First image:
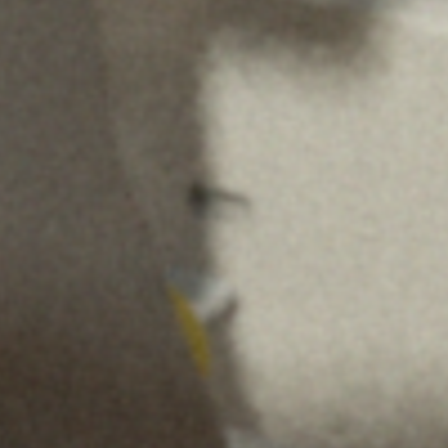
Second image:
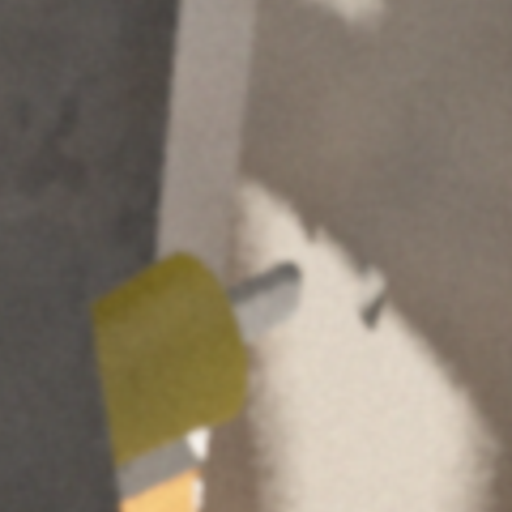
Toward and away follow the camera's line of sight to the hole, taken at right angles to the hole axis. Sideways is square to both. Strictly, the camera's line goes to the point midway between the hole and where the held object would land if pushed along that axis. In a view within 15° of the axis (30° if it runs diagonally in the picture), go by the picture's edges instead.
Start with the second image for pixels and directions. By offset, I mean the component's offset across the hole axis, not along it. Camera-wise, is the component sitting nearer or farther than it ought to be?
farther

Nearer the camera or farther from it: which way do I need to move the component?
Nearer the camera.

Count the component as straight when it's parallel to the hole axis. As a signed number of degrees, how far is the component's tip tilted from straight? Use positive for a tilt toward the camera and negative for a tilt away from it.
-6°

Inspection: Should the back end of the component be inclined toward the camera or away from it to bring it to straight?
The back end should be inclined 6° away from the camera.

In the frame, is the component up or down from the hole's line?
It's up from the line in the frame.

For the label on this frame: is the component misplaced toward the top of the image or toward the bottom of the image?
Top

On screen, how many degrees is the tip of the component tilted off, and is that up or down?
8°, up

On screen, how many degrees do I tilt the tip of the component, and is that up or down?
8°, down

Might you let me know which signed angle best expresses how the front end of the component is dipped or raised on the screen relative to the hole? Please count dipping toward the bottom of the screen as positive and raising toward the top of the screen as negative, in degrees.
-8°
